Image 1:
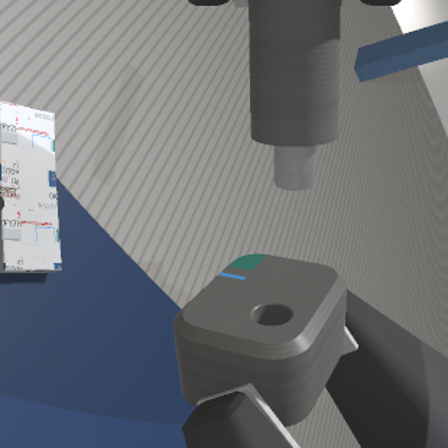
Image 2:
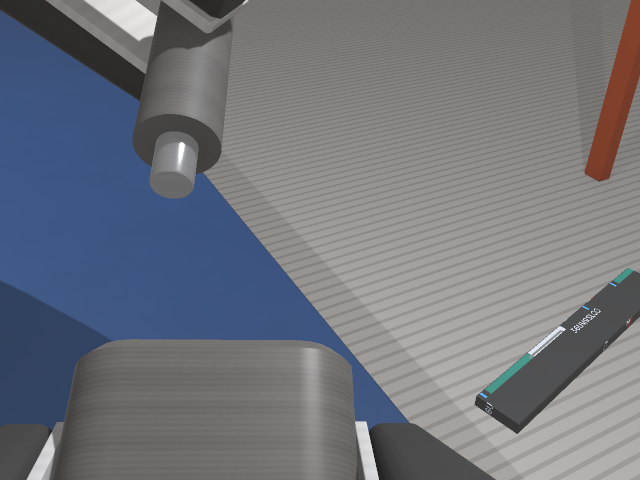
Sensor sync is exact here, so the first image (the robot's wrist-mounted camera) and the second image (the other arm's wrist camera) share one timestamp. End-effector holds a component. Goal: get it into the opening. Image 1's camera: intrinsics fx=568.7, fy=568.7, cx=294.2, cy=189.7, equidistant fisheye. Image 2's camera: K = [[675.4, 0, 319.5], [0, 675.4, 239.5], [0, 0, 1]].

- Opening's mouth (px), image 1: (271, 314)
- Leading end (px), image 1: (294, 184)
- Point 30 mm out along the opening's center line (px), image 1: (268, 131)
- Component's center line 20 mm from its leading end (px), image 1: (294, 39)
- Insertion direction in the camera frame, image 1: [0.00, 0.94, 0.35]
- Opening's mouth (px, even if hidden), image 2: (168, 365)
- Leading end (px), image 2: (171, 185)
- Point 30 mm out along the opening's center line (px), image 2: (190, 169)
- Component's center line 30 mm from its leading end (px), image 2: (193, 38)
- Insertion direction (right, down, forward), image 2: [0.03, 0.81, -0.59]
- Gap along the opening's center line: 23.2 mm
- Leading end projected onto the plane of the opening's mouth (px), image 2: (150, 347)
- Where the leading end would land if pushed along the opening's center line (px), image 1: (294, 324)

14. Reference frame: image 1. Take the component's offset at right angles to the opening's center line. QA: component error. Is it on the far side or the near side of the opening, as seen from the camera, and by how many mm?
Near side, 3.1 mm

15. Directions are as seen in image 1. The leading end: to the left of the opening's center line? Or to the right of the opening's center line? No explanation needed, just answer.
Right
